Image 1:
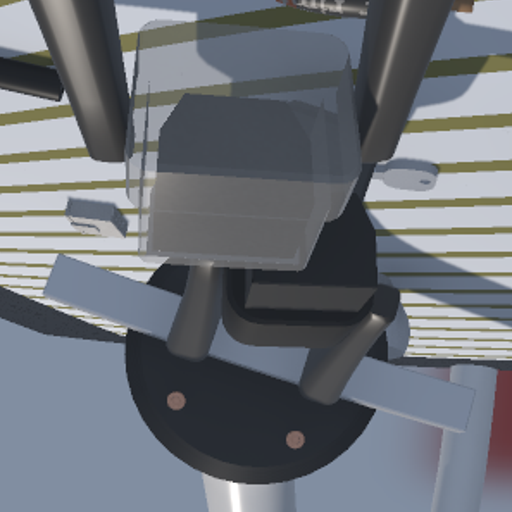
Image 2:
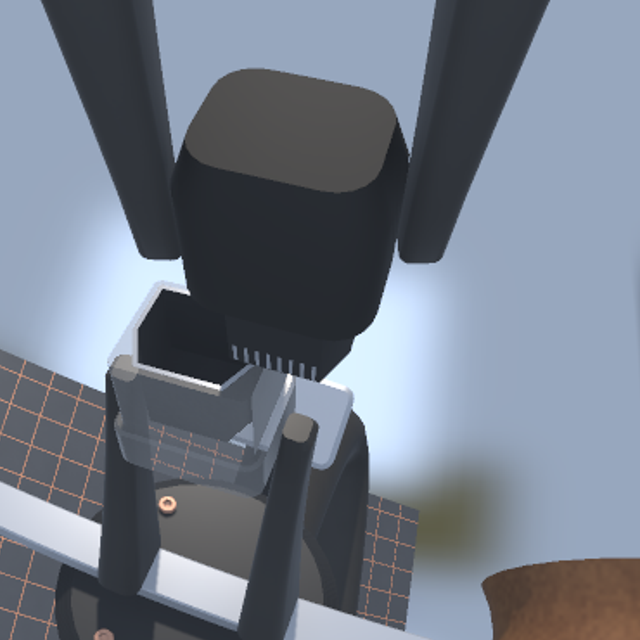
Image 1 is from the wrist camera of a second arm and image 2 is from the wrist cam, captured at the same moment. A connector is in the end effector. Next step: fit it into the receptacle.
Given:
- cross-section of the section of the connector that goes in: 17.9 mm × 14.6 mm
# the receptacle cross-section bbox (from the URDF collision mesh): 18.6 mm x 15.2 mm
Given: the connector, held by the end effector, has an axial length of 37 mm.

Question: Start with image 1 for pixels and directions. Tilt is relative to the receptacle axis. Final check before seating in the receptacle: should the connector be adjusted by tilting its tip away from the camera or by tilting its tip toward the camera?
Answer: It should be adjusted by tilting its tip 10° away from the camera.
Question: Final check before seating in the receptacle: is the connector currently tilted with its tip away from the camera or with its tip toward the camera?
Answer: It is tilted with its tip 10° toward the camera.
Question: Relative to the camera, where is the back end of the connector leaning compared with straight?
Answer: Away from the camera
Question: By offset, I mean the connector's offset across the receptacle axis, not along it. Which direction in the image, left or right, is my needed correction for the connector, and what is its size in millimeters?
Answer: Left, 13.5 mm
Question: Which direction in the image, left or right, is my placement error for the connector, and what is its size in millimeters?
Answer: Right, 13.5 mm
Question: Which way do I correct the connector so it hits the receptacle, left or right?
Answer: left
